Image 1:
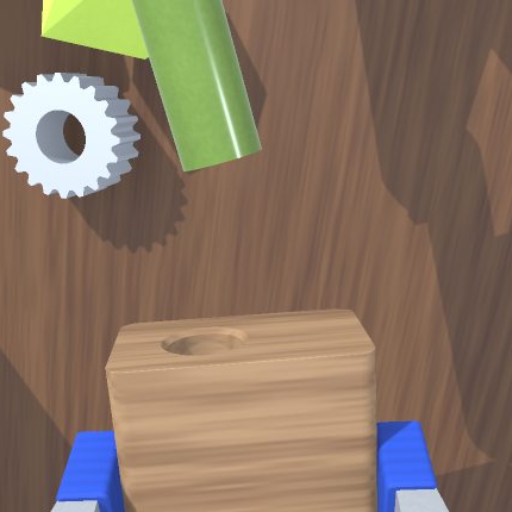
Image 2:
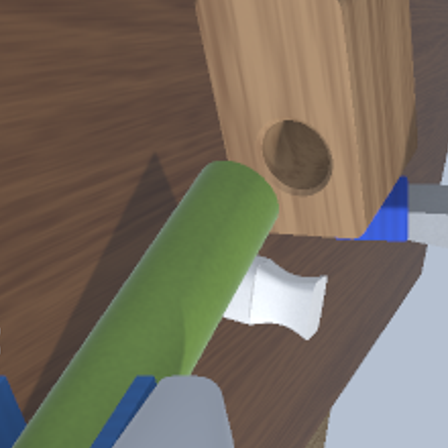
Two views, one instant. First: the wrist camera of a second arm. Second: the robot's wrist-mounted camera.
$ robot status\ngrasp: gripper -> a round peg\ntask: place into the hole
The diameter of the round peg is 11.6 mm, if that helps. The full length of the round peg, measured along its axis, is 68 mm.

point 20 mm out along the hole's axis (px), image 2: (249,205)
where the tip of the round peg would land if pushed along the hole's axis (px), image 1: (236,343)
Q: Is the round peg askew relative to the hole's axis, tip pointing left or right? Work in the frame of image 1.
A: right
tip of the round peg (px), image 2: (238,197)
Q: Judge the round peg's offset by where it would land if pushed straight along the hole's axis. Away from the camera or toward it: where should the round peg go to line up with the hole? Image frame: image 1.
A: Away from it
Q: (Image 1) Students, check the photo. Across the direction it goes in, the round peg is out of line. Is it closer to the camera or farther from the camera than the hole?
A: Closer
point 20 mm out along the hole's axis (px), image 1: (193,214)
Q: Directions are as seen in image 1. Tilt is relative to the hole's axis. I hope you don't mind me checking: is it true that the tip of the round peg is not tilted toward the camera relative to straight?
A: No
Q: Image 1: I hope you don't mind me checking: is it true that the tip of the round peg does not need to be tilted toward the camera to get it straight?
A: Yes
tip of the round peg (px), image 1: (222,159)
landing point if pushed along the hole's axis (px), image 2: (304,129)
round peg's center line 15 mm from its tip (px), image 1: (191,51)
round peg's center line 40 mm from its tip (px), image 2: (107,409)
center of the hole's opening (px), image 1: (204,340)
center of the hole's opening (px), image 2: (294,157)
